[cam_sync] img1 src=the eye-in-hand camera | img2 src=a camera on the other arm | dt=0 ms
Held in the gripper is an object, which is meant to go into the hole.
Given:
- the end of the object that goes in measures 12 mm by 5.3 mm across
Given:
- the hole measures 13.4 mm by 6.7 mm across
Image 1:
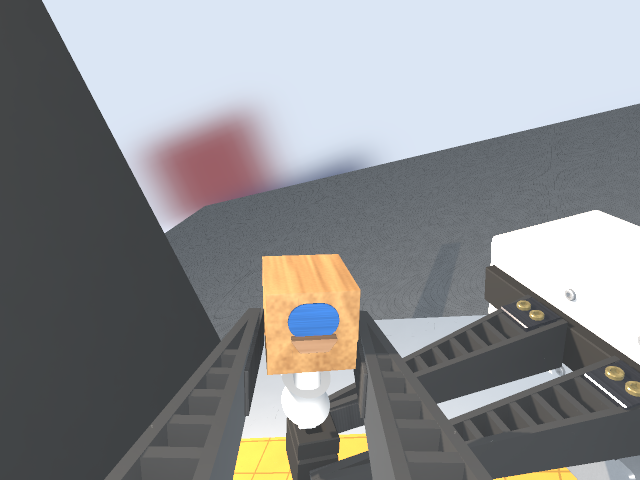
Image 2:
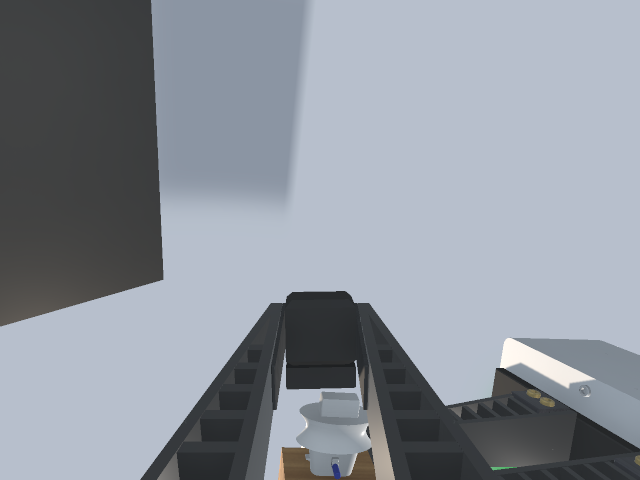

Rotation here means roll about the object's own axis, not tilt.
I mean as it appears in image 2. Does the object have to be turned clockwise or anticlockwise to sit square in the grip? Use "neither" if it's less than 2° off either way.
Anticlockwise
